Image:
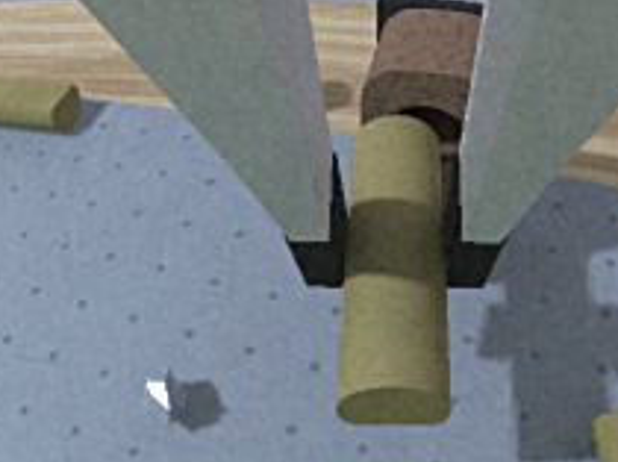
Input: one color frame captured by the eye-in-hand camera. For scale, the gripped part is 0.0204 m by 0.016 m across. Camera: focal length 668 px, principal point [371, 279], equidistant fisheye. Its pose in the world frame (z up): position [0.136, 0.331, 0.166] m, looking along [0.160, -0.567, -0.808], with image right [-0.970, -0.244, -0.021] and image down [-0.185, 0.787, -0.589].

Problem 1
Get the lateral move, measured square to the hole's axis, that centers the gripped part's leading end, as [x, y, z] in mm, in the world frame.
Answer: [-6.6, -0.3, 0.0]
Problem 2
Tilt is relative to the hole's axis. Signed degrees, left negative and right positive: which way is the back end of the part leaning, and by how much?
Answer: +9.4°
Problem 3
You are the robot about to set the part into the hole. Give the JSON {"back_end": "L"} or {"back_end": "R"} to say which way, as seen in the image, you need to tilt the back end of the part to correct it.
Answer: {"back_end": "L"}
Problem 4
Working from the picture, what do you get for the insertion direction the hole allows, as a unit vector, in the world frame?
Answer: [0.05, -1.00, 0.00]
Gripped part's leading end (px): [396, 148]
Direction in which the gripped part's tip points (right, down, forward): [0.03, -0.81, 0.58]
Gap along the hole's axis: 4.1 mm
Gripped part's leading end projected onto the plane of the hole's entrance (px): [398, 136]
